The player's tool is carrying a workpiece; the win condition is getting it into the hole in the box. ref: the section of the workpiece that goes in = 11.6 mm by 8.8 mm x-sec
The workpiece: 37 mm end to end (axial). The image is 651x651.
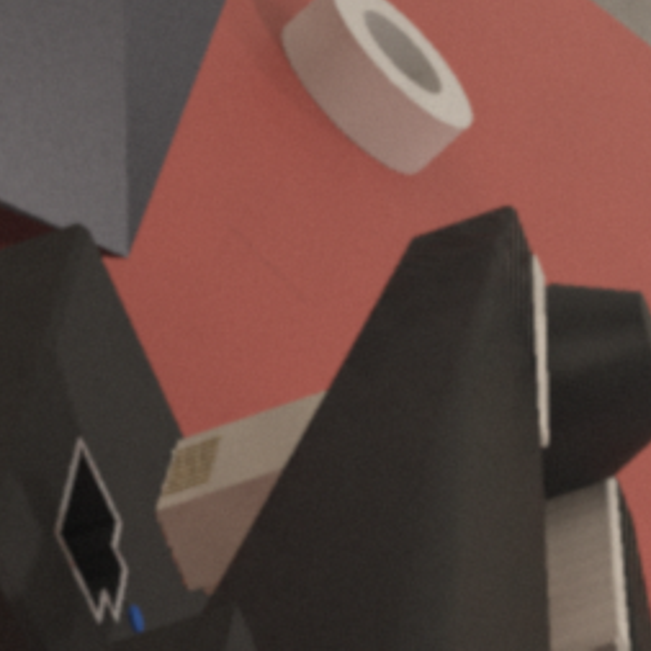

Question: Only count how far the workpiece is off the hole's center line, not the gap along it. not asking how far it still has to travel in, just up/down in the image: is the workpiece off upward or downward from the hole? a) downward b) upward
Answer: a
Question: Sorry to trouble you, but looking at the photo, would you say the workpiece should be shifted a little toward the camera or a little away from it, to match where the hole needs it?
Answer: away
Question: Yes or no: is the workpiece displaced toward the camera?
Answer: Yes
